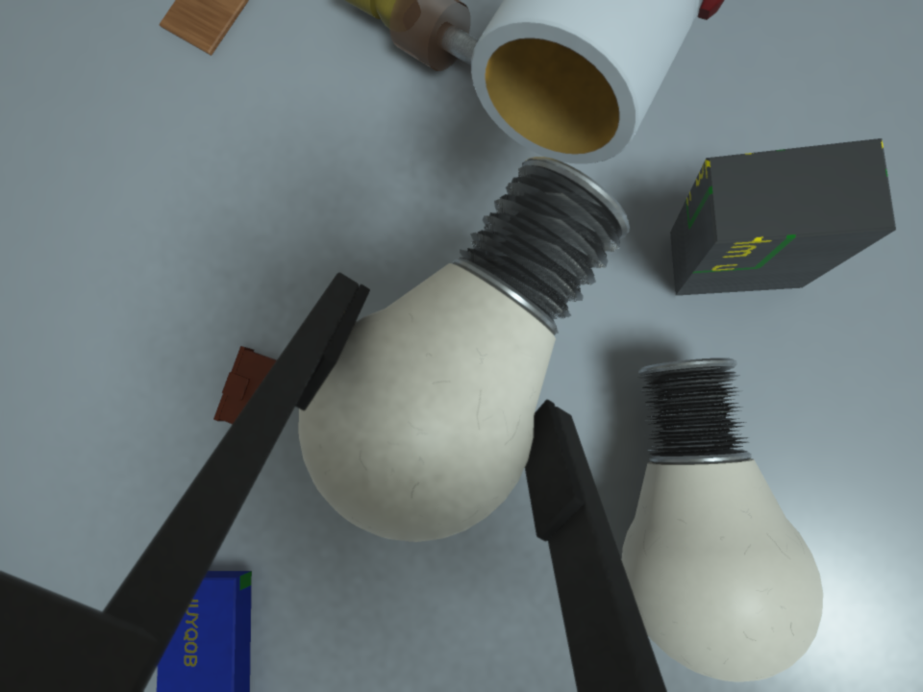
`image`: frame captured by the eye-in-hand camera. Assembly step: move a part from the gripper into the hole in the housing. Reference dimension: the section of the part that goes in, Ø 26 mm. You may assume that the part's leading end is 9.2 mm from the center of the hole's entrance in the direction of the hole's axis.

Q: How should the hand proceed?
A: Tilt the part's rear end 7° right and 13° closer to the camera, pivoting on its leading end. Shift the part 13 mm left and 8 mm closer to the camera. Then push it straight in.
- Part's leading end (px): [577, 196]
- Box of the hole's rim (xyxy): [485, 37, 619, 153]
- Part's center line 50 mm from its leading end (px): [431, 399]
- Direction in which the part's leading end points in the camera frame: [0.58, -0.81, -0.01]
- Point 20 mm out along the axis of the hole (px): [501, 186]
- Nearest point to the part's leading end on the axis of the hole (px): [527, 140]
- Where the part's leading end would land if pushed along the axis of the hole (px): [596, 159]
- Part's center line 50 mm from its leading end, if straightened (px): [459, 417]
